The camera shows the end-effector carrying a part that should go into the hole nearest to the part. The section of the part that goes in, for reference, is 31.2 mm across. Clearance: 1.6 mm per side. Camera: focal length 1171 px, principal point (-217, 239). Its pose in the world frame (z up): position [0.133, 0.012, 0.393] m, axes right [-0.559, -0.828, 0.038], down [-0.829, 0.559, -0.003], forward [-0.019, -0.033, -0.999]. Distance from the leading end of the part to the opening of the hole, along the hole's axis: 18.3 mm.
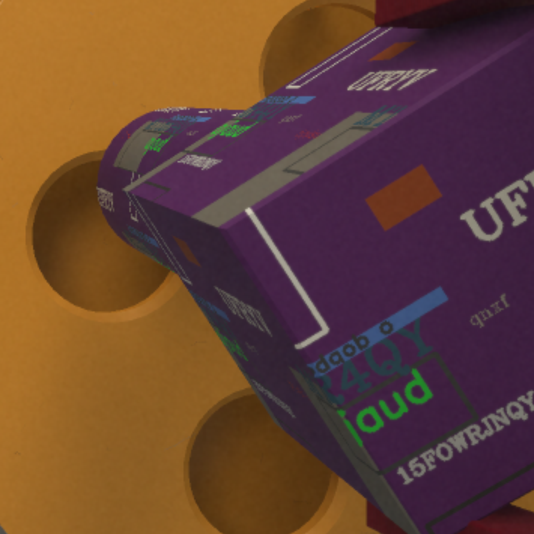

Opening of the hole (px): (111, 236)
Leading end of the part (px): (174, 183)
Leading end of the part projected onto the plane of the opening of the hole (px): (143, 187)
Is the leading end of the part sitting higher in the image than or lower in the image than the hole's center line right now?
Higher
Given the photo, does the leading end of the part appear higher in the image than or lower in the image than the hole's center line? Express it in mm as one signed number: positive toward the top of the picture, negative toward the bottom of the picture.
10
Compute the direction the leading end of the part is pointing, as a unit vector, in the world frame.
[0.04, -0.17, -0.98]
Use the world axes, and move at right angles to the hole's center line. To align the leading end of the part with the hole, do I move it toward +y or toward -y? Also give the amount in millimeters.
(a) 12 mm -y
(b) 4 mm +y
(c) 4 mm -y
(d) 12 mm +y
d
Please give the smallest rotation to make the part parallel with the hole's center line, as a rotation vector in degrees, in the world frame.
[10, 2, 0]
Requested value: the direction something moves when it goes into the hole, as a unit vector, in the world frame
[0.00, 0.00, -1.00]
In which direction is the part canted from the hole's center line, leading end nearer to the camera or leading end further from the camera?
Further
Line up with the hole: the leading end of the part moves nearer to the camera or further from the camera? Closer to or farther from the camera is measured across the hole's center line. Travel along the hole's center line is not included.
Nearer
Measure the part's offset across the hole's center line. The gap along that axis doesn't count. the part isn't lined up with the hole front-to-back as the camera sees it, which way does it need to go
forward, toward the camera
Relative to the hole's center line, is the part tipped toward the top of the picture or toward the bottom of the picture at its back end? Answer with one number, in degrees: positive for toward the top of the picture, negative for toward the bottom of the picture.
-7
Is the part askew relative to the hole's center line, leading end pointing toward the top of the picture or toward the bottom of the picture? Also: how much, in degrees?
Up, 7 degrees
